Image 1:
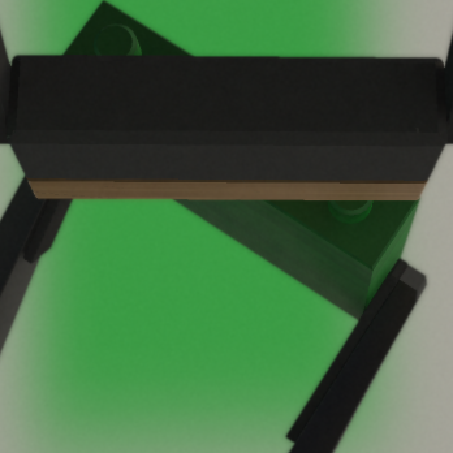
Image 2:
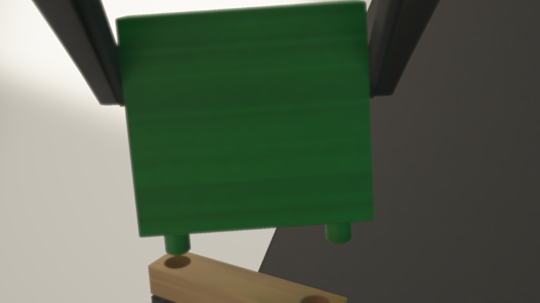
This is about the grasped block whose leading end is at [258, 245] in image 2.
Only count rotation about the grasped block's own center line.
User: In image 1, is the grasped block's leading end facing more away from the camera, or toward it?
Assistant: Toward
